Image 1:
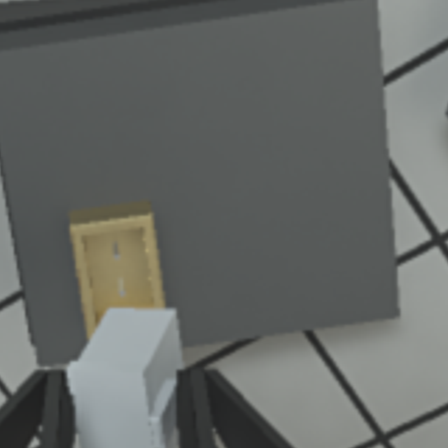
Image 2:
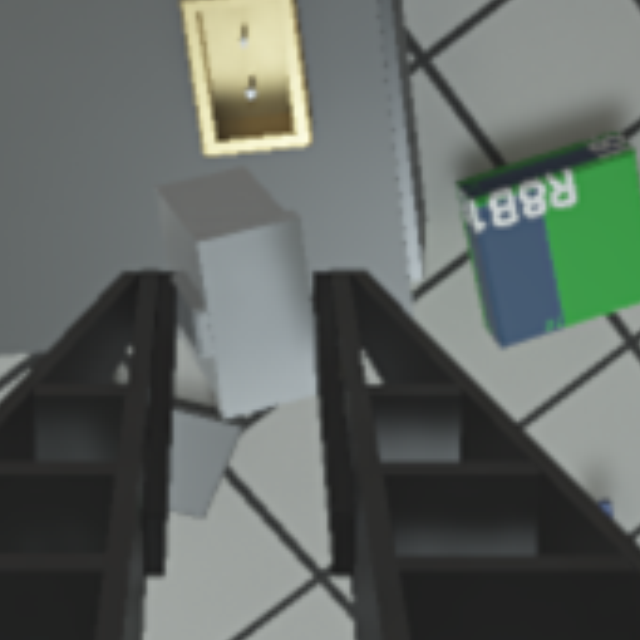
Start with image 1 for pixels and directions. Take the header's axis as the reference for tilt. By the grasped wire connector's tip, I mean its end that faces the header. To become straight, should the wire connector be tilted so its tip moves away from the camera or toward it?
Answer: It should be tilted so its tip moves away from the camera.

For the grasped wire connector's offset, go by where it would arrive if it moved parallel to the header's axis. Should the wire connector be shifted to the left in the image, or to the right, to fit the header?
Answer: It should be shifted to the left.

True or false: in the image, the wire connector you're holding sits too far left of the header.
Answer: False

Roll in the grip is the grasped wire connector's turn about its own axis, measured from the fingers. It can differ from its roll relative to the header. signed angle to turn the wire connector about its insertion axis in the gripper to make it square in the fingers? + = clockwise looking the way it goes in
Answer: +8°

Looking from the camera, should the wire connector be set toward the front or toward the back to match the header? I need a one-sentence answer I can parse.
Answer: It should be set toward the back.

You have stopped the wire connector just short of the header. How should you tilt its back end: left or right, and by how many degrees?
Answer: Right, 19°

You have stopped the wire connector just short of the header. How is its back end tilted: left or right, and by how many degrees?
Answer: Left, 19°
